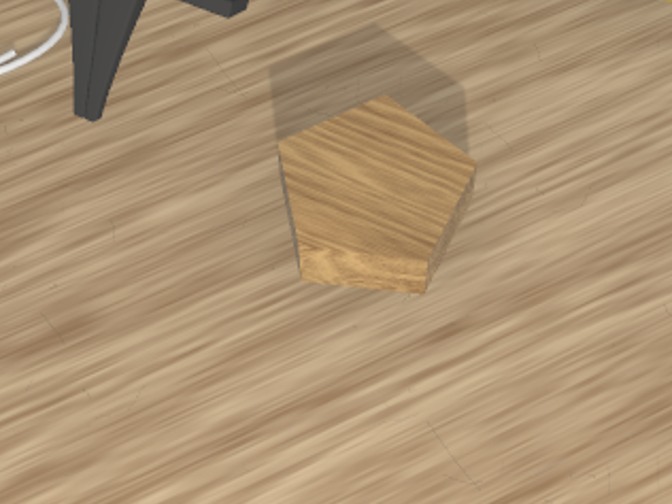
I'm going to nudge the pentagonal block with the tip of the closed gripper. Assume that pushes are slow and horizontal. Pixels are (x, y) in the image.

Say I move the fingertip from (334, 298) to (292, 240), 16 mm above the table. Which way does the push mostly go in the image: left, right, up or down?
up

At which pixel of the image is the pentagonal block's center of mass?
(372, 198)

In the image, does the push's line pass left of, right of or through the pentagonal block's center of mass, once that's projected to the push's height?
Left of it

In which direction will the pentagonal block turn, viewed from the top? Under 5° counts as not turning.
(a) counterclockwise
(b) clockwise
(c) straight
b
